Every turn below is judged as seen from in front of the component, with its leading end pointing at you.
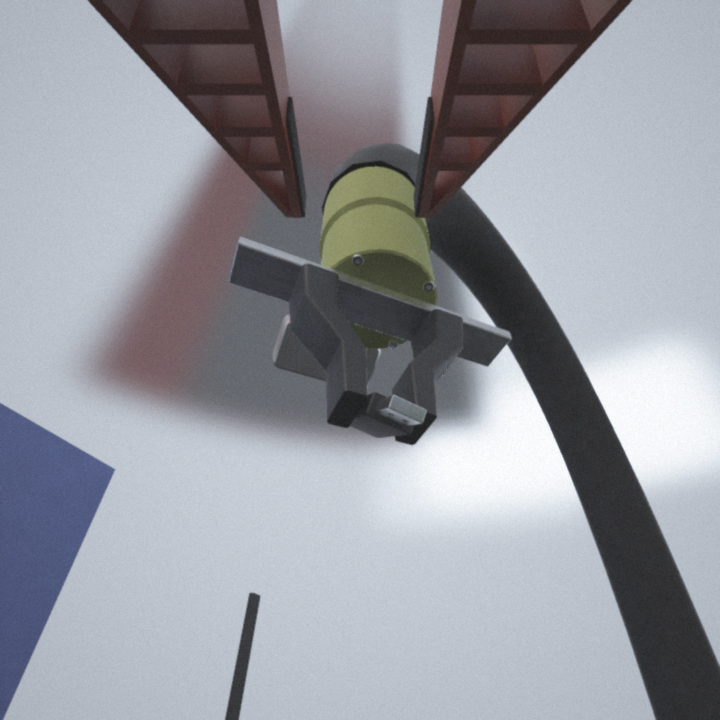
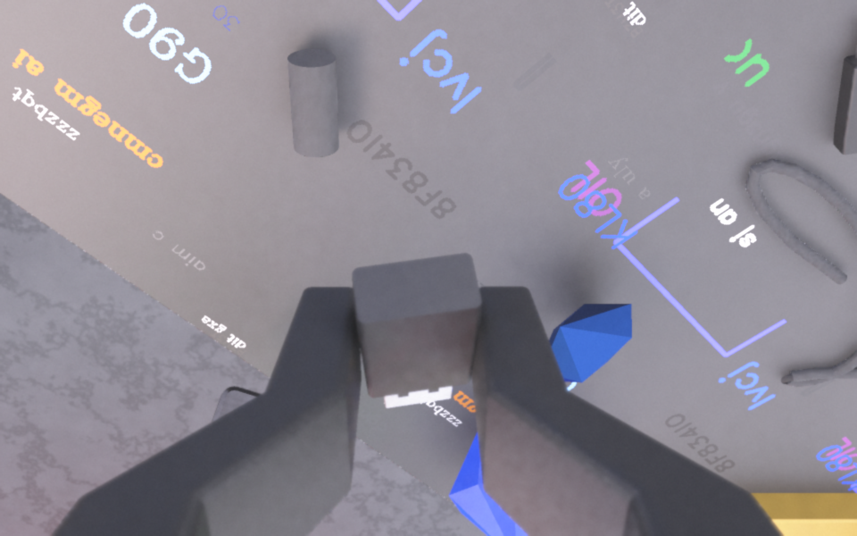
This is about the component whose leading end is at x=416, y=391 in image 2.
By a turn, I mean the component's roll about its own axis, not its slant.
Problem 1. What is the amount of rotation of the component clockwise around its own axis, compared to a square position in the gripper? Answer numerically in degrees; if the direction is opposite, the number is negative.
8.6
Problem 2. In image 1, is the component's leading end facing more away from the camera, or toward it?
toward
